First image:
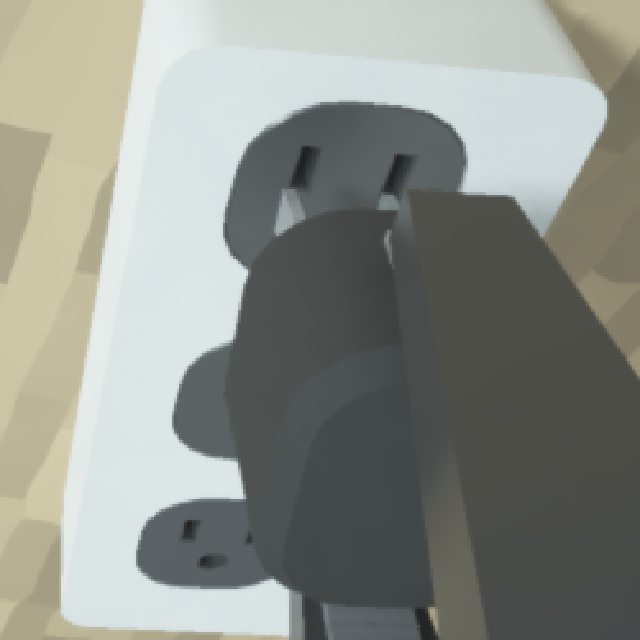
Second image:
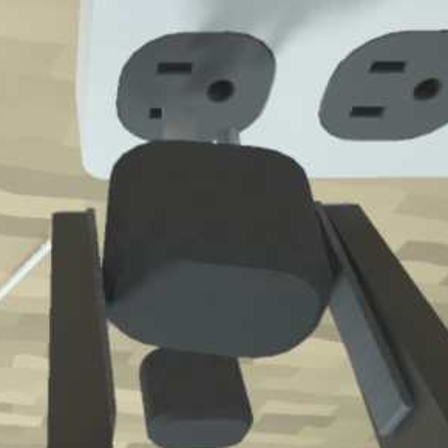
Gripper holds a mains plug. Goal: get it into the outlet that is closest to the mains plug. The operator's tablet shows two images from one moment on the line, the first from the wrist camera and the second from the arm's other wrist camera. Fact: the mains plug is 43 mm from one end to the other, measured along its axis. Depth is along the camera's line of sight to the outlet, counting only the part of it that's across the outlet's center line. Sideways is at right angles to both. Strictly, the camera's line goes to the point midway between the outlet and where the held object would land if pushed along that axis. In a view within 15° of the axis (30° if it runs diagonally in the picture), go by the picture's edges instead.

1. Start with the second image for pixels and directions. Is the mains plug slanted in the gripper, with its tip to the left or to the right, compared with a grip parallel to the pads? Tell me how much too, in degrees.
9° right
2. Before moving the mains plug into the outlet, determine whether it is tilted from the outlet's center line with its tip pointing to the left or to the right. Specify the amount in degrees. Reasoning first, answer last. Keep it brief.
Tip at (199, 132)
30 mm back along its center line: (206, 245)
If it were straight, that would be at (234, 248)
The difference has a component of 26.0 px to the left
At about 5.81 px/mm, that's 26.0 / 5.81 = 4.5 mm
Its back end leans asin(4.5 / 30) = 9° that way, so its tip points to the right
Answer: 9° right
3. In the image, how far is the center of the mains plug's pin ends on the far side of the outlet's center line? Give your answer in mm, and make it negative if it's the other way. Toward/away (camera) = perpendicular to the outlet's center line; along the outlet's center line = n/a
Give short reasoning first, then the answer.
The second image: tip at (199, 132), outlet at (194, 91)
The first image: tip at (325, 243), outlet at (342, 201)
Let g be the gap along the axis, d the offset away from the second image's camera, and s the offset to the right in the second image
s ≈ -1.6 mm
In the second image it looks 8.5 mm out along the axis: 0.67 g + 0.74 d + 0.01 s = 8.5
In the first image it looks -3.5 mm across the axis (right is positive): -1.0 d - 0.07 s = -3.5
Solving: g = 8.7 mm, d = 3.6 mm
Answer: 3.6
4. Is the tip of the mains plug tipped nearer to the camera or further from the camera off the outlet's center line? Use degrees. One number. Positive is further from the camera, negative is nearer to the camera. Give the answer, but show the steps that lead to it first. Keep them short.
If it were straight, the mains plug would be seen about 45° from end-on
It's seen about 42° from end-on
Its back end leans 45 - 42 = 3° nearer to the camera, so its tip points further from the camera
Answer: 3
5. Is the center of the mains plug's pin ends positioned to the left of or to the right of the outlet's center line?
left
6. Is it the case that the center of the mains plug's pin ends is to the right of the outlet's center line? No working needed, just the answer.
no
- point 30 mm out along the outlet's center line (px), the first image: (389, 375)
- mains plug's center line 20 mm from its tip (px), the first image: (363, 344)
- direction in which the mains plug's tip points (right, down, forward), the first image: [-0.04, -0.53, 0.85]
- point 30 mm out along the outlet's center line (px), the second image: (227, 196)
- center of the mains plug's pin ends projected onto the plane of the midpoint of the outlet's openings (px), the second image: (190, 105)
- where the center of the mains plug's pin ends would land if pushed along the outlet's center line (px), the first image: (314, 198)
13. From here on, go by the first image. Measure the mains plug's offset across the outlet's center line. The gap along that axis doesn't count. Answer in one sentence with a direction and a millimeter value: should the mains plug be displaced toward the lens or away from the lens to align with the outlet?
It should be displaced 1.8 mm away from the lens.
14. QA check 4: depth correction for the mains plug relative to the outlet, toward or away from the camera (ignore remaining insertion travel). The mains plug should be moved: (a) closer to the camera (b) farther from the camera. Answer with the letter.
b
